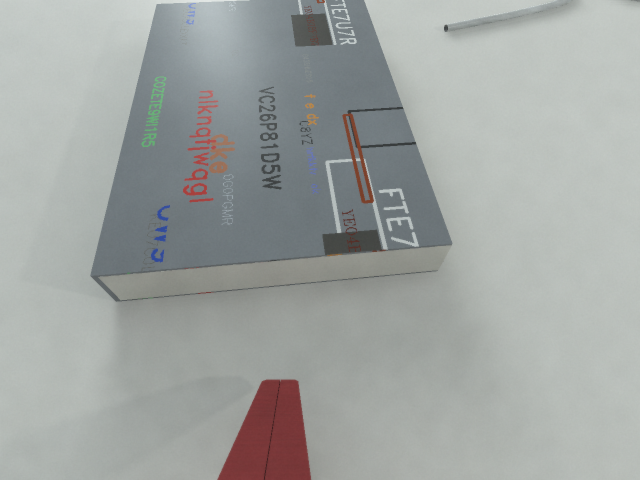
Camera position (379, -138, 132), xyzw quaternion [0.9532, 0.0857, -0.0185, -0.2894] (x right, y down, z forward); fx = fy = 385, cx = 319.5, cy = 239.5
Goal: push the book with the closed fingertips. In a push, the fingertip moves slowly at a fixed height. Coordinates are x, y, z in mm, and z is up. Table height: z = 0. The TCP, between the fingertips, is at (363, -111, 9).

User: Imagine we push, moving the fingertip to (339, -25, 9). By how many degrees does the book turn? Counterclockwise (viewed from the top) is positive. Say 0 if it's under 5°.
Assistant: 0

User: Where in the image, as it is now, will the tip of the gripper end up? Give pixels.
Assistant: (271, 170)

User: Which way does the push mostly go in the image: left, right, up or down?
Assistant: up

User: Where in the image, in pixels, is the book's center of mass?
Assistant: (269, 111)

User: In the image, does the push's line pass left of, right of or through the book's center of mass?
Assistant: Through it
